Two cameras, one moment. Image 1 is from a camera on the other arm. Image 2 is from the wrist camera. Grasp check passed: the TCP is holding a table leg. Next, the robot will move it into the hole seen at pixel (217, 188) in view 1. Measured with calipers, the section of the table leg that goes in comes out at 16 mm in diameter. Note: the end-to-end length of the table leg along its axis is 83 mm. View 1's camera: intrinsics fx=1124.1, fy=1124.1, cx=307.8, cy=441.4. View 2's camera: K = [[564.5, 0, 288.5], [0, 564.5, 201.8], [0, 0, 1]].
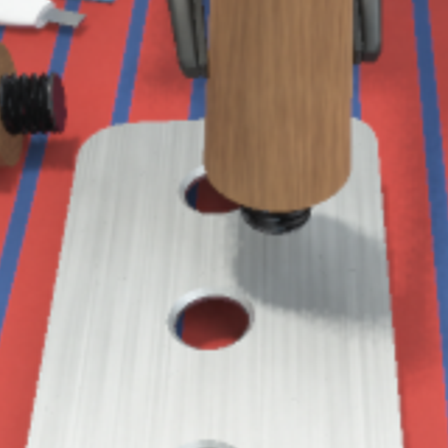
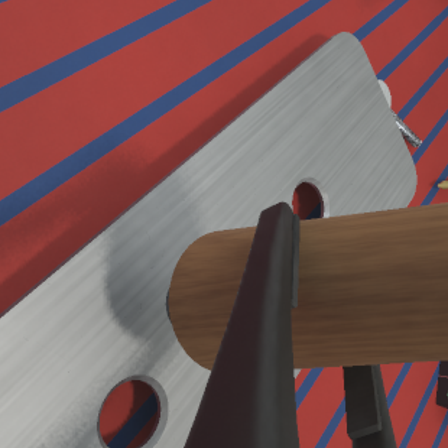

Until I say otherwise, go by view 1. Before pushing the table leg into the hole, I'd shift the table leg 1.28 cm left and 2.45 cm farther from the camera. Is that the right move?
Not yet. Swing the table leg's back end 5° left, pivoting on its tip. Then make that move, and push it straight in.
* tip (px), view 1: (276, 212)
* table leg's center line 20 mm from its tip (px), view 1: (278, 138)
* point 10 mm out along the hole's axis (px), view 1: (213, 154)
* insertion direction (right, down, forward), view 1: [0.04, 0.61, 0.79]
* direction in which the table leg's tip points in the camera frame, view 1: [-0.04, 0.60, 0.80]
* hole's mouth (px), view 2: (134, 416)
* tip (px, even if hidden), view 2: (192, 303)
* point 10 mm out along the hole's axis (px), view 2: (158, 423)
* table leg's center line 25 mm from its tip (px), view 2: (261, 297)
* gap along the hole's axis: 1.15 cm
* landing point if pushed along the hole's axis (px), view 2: (164, 302)
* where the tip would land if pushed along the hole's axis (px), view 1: (279, 251)

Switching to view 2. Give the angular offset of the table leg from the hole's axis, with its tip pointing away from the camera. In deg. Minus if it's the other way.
4

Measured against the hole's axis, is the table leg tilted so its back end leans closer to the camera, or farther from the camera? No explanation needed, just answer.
closer
